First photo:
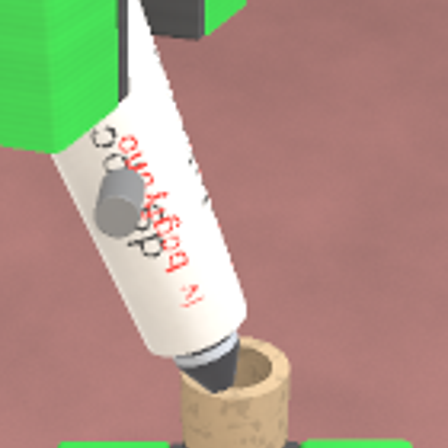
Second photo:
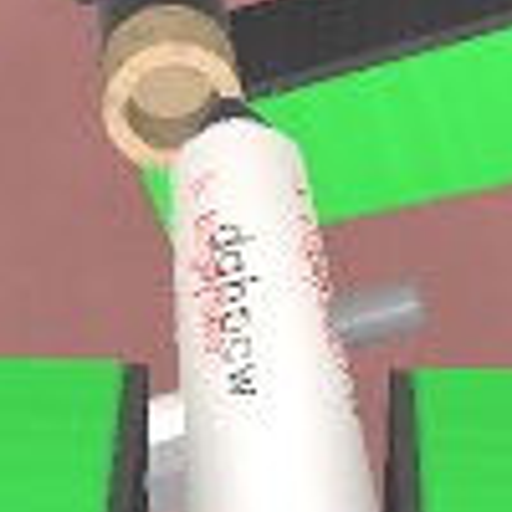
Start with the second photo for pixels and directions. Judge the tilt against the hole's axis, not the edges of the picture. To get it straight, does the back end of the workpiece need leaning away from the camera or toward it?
Toward the camera
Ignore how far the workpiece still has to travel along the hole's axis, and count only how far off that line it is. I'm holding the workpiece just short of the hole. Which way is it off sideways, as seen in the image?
Right.
